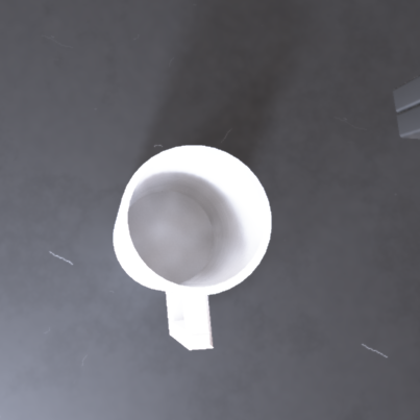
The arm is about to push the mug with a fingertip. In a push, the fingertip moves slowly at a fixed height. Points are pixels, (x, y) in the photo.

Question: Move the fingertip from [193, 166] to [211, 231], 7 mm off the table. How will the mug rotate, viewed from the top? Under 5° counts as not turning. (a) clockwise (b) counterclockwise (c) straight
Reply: a
